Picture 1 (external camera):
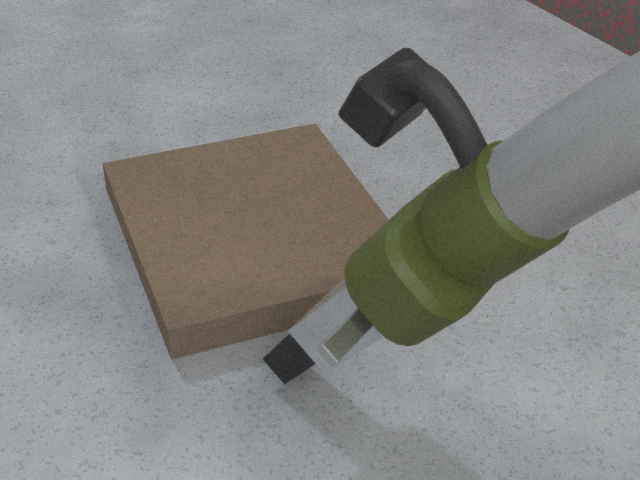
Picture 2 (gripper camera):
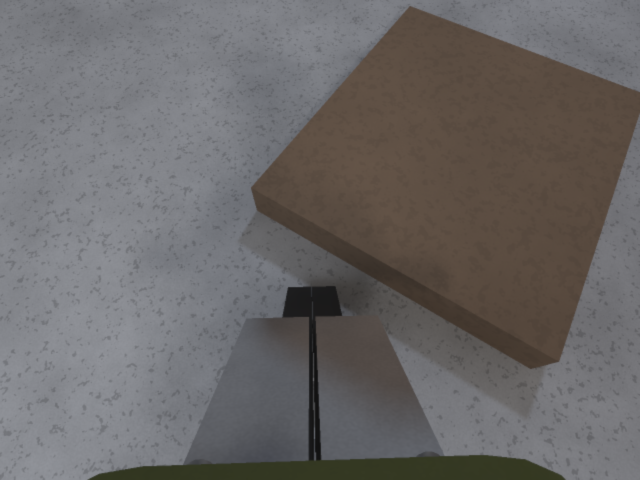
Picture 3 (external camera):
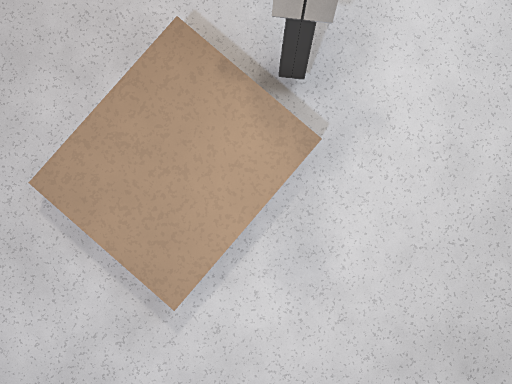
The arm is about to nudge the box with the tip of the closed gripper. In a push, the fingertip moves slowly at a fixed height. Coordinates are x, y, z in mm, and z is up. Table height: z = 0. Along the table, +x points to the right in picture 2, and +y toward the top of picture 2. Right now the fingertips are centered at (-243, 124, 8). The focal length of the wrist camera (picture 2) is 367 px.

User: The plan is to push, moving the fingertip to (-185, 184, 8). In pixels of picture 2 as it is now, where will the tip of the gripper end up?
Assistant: (417, 200)

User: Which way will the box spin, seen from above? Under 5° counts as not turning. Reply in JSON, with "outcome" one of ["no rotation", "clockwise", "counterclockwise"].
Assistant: {"outcome": "no rotation"}

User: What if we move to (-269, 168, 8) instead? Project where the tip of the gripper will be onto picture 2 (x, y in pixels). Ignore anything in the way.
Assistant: (264, 223)
